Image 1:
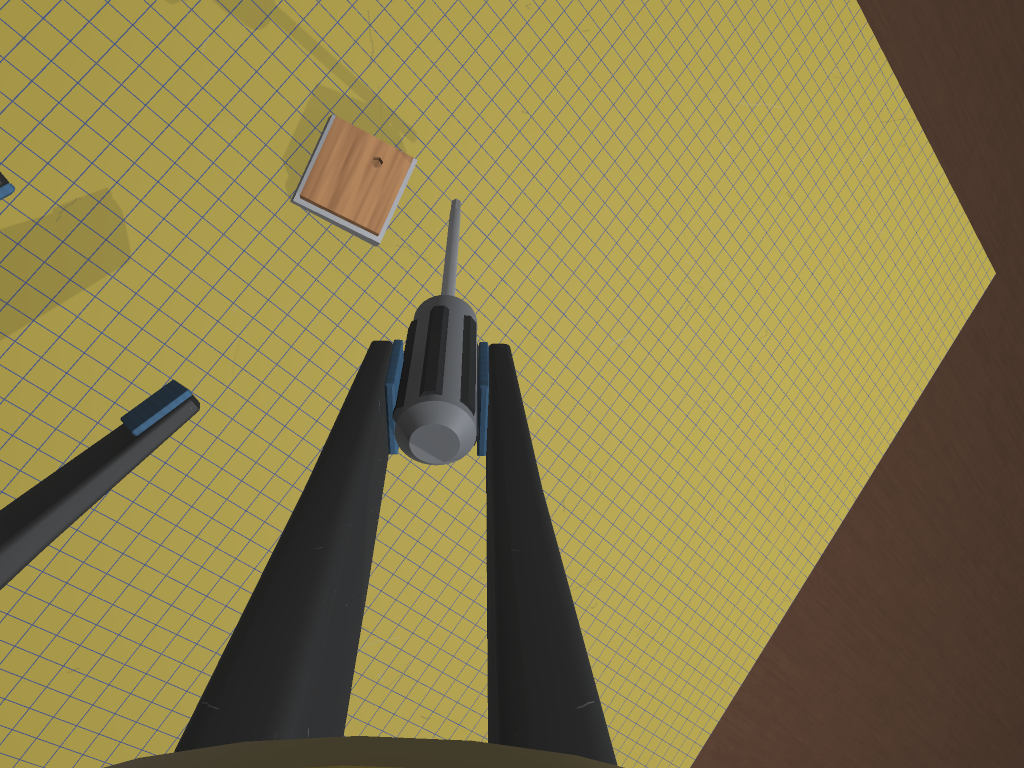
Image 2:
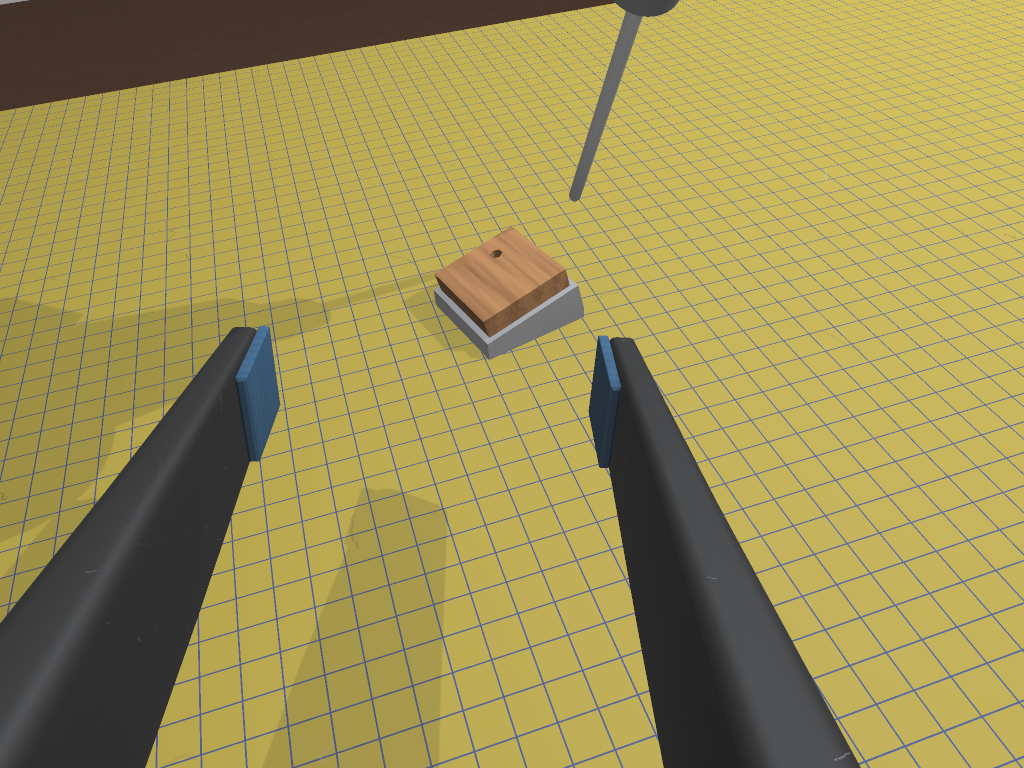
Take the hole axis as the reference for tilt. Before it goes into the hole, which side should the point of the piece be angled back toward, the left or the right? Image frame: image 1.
It should be angled back toward the left.
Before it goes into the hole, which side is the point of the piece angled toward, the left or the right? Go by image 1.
It's angled toward the right.
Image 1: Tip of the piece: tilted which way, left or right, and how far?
12° to the right
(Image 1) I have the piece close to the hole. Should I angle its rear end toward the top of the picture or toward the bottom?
Top
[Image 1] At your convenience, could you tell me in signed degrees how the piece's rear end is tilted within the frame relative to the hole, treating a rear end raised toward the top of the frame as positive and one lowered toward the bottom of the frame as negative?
-29°
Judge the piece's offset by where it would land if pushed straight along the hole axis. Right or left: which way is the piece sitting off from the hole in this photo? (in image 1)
right
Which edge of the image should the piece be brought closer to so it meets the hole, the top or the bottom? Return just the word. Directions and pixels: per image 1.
top
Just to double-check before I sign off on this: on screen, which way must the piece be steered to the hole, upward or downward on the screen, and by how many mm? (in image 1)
Upward, 12.9 mm
